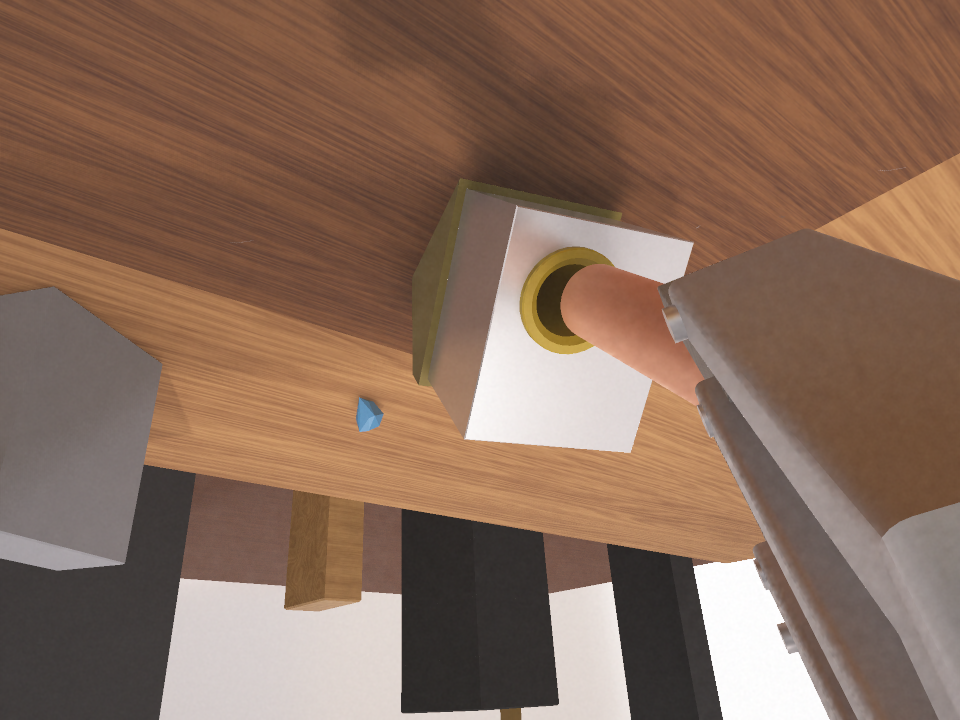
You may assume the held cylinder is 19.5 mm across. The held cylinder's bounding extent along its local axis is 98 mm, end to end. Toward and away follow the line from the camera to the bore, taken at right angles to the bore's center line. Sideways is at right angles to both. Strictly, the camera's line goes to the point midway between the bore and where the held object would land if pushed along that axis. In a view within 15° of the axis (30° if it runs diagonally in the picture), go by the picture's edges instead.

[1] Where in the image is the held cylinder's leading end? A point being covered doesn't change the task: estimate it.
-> (595, 301)
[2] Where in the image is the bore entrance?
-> (574, 302)
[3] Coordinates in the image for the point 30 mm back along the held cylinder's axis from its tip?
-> (659, 330)
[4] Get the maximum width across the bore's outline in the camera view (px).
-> 76 px
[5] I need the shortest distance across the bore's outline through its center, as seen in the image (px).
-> 66 px
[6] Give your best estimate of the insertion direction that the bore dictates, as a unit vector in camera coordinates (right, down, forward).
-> [-0.27, -0.32, 0.91]
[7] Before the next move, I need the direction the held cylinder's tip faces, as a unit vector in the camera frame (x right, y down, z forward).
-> [-0.28, -0.28, 0.92]
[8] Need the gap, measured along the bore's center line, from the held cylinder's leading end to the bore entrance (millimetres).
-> 6.2 mm
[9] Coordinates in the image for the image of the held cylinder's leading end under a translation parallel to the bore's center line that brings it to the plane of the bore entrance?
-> (585, 296)
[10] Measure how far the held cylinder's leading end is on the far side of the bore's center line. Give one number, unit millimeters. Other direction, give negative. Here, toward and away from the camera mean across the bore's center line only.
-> 1.9
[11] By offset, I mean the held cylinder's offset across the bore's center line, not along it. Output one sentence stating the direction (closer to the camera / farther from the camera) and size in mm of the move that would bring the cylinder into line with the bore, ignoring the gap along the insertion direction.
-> Move it 1.9 mm closer to the camera.
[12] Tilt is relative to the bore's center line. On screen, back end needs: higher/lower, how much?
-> Lower, 2°
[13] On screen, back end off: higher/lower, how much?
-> Higher, 2°
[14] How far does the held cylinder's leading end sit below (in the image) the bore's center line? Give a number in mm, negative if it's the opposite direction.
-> -3.0
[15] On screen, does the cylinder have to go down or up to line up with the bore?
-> Down
